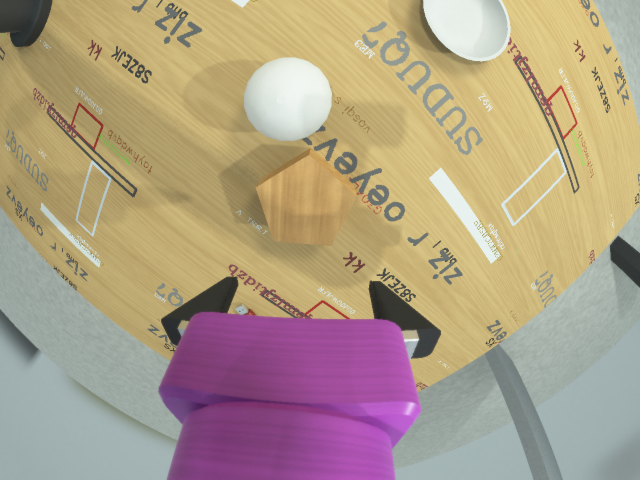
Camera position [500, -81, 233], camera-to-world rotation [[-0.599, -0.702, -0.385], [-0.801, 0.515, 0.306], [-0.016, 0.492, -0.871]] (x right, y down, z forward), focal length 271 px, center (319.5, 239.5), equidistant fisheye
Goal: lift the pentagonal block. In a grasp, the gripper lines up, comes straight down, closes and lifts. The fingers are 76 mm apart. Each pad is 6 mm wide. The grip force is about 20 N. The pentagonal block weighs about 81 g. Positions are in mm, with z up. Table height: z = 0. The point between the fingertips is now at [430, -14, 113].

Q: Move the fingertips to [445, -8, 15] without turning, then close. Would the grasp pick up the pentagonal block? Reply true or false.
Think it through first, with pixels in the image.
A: Open fingertips: [252, 203] and [338, 204]
Their height above the table: 15 mm
Way in: a finger hits the pentagonal block at [340, 208].
Answer: false

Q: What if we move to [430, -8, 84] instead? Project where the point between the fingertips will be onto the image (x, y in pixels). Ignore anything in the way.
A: [299, 259]

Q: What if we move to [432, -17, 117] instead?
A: [303, 283]
